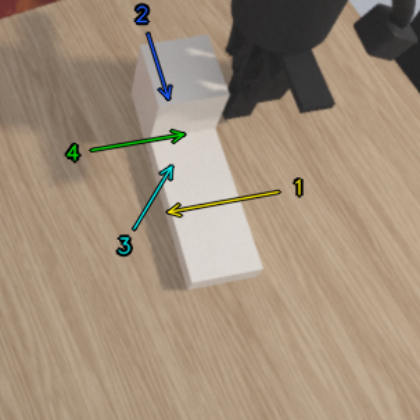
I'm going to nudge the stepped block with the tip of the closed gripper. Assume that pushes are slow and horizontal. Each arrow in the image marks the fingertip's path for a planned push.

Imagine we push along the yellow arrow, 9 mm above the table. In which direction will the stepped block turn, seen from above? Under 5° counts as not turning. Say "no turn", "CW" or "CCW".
CW
